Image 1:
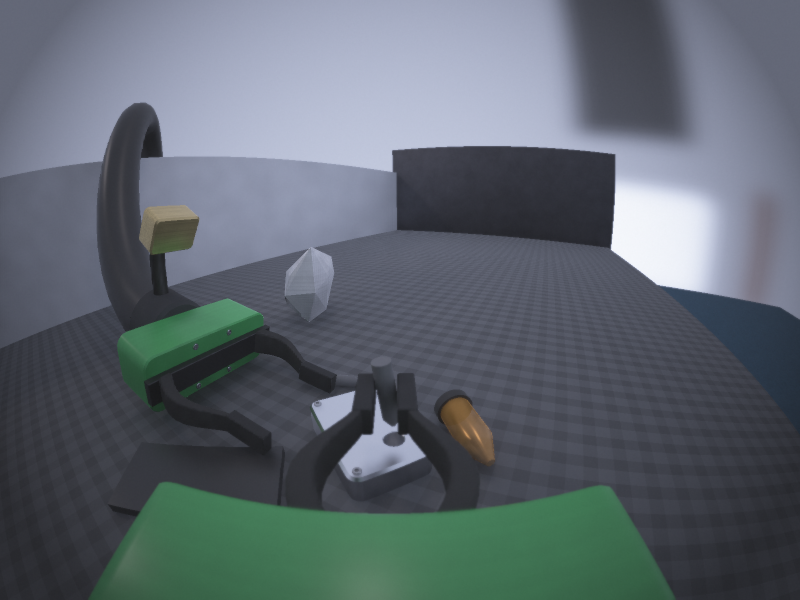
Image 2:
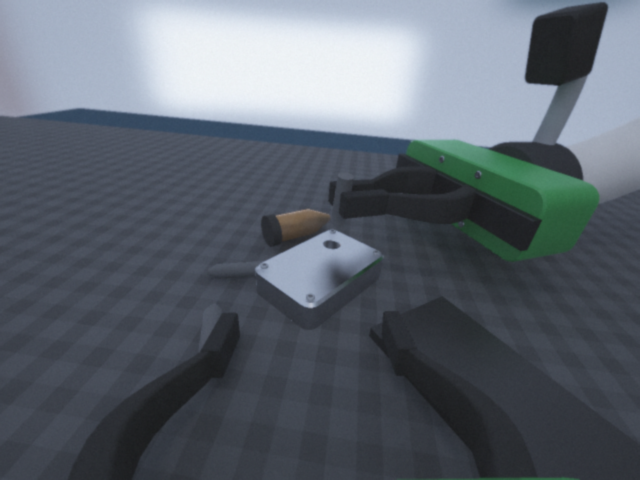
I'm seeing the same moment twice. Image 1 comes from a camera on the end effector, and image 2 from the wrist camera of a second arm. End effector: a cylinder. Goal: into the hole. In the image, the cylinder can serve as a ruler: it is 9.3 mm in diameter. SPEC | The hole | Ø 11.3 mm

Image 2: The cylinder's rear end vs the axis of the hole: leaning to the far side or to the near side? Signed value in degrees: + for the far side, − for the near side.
-7
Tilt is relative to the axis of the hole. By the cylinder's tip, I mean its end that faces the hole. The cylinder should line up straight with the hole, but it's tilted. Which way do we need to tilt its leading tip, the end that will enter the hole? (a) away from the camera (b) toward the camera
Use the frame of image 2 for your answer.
b
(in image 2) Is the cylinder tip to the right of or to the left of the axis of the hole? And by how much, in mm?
2.1 mm right
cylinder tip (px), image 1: (393, 425)
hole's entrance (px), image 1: (393, 438)
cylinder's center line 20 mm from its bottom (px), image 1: (387, 393)
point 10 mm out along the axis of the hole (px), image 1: (393, 424)
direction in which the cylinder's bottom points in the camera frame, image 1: [0.14, 0.94, 0.30]
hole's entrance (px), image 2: (331, 244)
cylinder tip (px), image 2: (336, 228)
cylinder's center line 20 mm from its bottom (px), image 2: (341, 202)
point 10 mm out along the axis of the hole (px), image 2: (333, 231)
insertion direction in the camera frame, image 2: [-0.07, 0.86, 0.51]
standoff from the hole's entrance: 11.7 mm
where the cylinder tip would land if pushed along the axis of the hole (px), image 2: (335, 244)
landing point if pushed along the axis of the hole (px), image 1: (393, 441)
